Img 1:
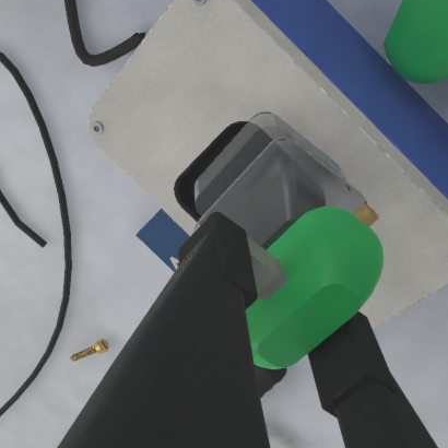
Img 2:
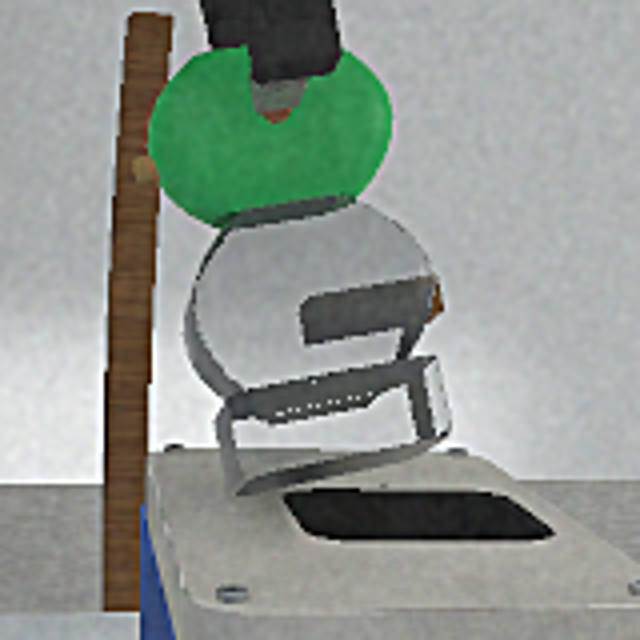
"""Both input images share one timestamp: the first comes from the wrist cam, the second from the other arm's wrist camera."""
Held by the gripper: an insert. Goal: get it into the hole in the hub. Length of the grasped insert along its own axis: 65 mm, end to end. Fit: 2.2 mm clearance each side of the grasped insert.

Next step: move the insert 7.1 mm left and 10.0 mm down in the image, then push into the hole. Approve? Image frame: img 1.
Not yet. Tilt the insert's rear end 21° left, pivoting on its leading end. Then make that move, and slide it straight in.
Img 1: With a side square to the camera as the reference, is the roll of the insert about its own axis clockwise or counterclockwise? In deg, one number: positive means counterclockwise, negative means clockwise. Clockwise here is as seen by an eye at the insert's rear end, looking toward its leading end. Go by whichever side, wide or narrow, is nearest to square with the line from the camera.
+34
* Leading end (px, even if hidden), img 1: (266, 179)
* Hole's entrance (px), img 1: (245, 196)
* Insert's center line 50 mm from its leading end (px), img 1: (294, 281)
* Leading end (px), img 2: (337, 467)
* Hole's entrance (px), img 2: (414, 513)
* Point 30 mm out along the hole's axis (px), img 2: (425, 315)
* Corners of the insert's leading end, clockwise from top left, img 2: (252, 476), (455, 433), (411, 460), (231, 499)
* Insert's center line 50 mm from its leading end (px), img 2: (272, 148)
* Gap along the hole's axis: 7.1 mm
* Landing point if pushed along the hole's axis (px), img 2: (335, 514)
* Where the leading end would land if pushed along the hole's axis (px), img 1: (272, 169)
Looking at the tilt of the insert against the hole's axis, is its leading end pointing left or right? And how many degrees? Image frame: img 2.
Right, 15°
